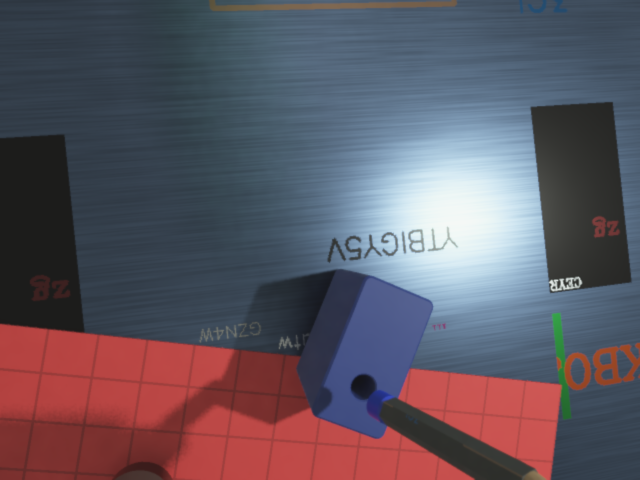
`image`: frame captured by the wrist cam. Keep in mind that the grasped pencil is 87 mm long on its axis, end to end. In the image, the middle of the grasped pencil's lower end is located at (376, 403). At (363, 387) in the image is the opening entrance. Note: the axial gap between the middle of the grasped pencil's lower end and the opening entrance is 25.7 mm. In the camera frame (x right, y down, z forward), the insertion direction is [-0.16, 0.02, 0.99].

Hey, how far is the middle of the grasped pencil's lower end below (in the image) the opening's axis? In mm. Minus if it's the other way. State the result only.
-2
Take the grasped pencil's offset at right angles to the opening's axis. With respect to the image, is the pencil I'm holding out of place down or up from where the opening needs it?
up
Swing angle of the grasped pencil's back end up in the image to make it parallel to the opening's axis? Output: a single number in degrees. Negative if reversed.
2
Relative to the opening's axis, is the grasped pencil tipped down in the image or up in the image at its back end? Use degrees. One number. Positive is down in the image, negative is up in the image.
2
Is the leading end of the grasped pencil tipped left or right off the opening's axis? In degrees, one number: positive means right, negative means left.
-21
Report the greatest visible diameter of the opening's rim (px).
26 px
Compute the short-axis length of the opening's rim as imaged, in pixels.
24 px
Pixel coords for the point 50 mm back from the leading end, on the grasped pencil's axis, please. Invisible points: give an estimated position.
(483, 462)
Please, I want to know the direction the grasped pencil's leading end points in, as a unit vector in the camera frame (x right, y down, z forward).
[-0.49, -0.01, 0.87]
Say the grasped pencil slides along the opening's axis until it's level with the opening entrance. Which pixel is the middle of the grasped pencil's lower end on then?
(359, 382)
